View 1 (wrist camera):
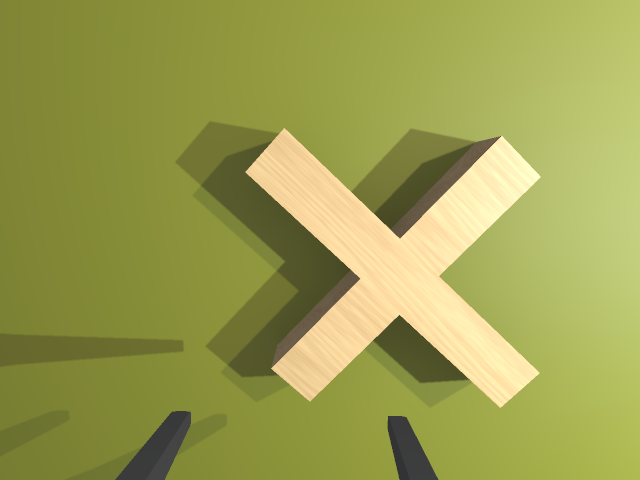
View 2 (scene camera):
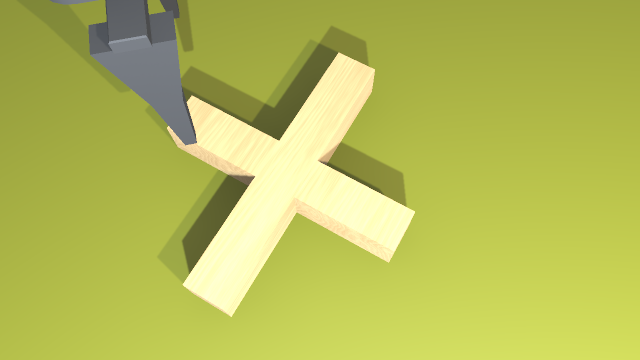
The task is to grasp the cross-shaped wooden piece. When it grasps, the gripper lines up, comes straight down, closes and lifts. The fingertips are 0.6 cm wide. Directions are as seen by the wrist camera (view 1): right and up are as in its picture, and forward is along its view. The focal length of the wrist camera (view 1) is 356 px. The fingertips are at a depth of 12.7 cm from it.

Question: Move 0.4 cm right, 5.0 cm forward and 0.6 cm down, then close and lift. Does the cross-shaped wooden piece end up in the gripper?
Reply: No

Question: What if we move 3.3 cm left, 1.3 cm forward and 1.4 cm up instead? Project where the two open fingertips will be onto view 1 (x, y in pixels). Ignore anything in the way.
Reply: (119, 363) and (298, 368)

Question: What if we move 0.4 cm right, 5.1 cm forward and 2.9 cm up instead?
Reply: (235, 307) and (376, 310)
